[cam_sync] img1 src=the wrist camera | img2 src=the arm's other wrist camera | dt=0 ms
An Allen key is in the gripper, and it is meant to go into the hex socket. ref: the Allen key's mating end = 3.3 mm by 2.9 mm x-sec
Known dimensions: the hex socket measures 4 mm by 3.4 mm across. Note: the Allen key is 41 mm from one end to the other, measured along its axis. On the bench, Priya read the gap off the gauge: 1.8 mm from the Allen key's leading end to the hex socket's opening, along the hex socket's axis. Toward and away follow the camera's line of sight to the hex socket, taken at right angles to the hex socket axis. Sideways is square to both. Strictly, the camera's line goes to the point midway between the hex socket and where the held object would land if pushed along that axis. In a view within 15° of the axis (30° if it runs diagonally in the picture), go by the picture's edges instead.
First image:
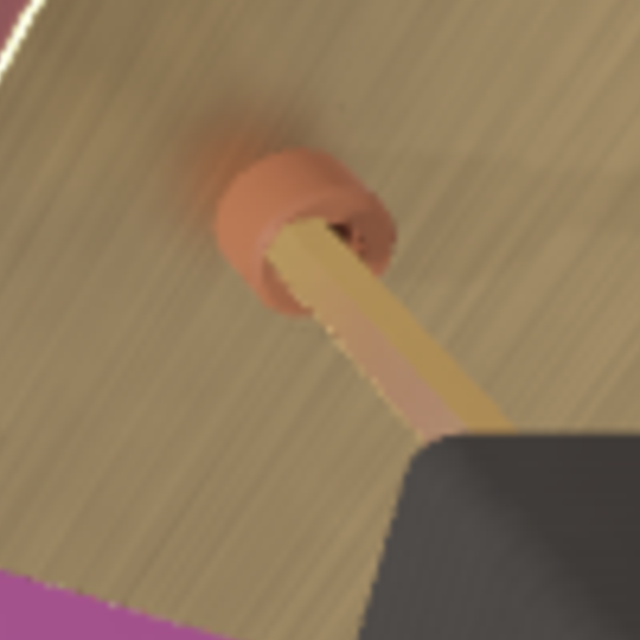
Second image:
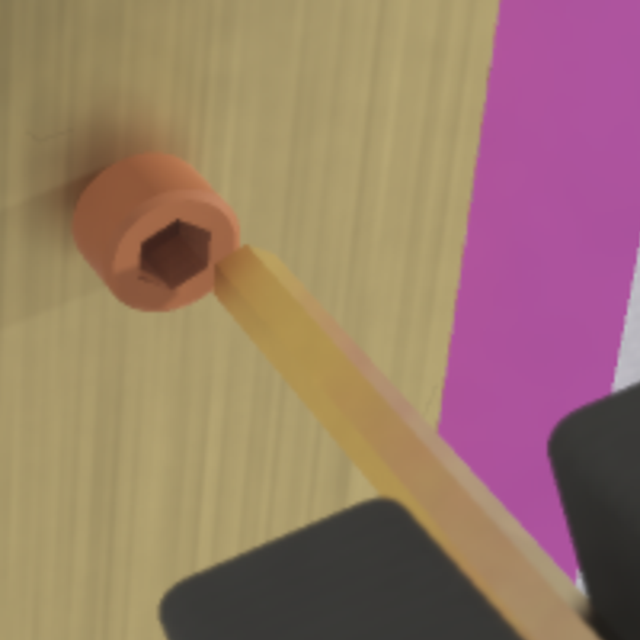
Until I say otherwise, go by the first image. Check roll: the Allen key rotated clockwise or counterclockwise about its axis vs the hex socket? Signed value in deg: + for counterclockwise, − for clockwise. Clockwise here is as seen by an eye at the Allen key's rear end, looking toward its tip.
0.5
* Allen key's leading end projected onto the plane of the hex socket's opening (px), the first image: (284, 230)
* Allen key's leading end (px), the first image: (298, 246)

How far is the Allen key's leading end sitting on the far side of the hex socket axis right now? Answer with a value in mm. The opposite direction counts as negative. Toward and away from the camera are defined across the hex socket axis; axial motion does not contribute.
-2.7

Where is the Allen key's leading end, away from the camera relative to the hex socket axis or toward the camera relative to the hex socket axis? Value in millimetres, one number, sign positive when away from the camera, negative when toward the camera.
-2.7
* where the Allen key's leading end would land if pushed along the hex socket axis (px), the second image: (228, 257)
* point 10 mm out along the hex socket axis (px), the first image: (416, 357)
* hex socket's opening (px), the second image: (174, 255)
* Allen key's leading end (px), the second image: (242, 272)
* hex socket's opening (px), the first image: (326, 257)
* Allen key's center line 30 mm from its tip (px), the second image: (529, 603)

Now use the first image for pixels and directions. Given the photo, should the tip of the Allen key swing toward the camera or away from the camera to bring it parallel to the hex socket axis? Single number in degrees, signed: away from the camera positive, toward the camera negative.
1.7

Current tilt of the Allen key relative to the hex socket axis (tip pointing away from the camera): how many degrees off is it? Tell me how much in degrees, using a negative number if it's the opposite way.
-1.7
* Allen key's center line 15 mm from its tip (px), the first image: (445, 409)
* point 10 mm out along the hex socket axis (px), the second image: (255, 347)

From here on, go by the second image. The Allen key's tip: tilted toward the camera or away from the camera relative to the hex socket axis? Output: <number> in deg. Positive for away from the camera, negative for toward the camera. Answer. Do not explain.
1.5
